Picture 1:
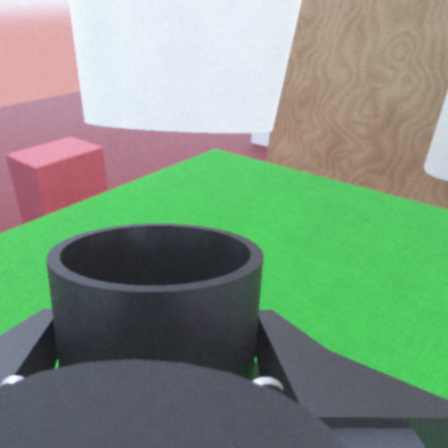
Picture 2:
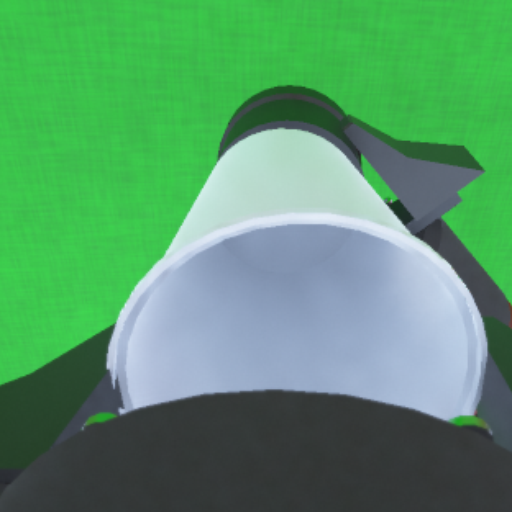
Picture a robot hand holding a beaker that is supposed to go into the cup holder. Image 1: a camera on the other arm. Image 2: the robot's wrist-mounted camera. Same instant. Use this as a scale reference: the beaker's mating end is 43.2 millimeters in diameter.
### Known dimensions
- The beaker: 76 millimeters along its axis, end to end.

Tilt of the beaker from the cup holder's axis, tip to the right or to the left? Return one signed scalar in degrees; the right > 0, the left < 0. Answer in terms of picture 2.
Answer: -3
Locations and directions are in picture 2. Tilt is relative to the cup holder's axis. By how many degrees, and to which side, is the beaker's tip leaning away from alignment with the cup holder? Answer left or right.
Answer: 3 degrees, left
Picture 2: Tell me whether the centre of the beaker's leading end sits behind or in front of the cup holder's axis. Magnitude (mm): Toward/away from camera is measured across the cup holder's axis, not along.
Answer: 9.1 mm in front
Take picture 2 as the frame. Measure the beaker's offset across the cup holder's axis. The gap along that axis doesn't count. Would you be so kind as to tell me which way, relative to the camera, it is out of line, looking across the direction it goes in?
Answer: Toward the camera
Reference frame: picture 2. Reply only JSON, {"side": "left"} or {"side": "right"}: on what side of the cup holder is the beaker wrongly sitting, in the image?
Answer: {"side": "left"}
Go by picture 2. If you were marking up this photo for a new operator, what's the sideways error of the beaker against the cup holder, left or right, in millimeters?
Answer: Left, 1.1 mm
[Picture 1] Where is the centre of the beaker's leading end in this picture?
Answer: x=178, y=124
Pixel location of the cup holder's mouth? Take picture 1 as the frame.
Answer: x=155, y=249
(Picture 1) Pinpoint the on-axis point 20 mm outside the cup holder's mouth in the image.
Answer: x=154, y=164
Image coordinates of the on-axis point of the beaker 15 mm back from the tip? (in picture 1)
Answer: x=182, y=53
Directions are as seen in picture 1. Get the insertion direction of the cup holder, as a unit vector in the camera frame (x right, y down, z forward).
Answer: [0.00, 0.94, 0.35]
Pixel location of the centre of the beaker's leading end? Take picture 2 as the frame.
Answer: x=284, y=205
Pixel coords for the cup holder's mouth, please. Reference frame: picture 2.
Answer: x=288, y=198
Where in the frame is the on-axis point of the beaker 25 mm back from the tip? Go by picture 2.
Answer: x=288, y=245
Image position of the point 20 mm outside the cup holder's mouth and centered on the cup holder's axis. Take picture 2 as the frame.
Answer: x=287, y=223
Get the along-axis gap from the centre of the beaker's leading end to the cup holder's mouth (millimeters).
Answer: 28.4
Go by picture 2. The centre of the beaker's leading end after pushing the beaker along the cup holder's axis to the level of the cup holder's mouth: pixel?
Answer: x=286, y=172
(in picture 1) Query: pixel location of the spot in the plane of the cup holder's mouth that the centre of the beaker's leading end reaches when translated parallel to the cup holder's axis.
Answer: x=178, y=240
